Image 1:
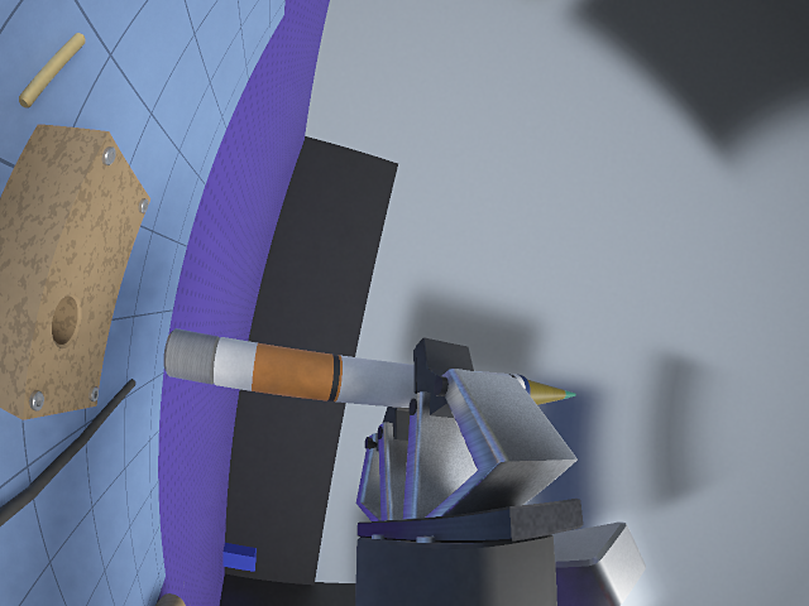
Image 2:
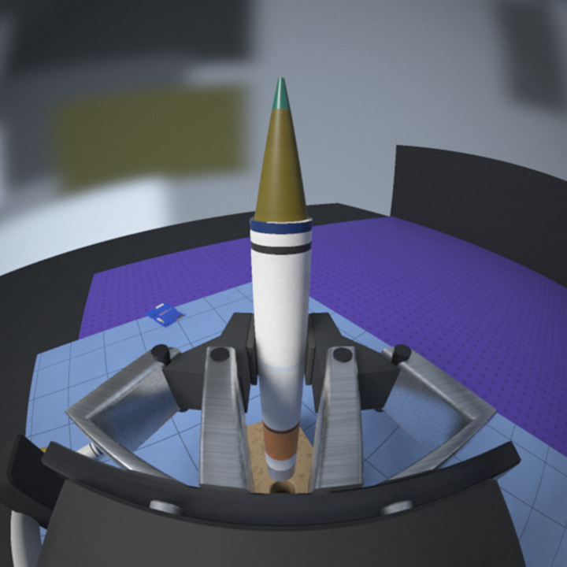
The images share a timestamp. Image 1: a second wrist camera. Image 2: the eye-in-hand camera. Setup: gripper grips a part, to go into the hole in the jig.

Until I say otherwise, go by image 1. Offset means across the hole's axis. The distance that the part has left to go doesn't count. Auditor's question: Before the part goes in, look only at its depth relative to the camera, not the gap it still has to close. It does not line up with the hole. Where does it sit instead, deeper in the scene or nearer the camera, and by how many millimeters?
Nearer the camera, 1.1 mm
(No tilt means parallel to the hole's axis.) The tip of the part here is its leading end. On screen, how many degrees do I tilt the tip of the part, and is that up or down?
4°, up
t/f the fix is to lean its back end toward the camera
true
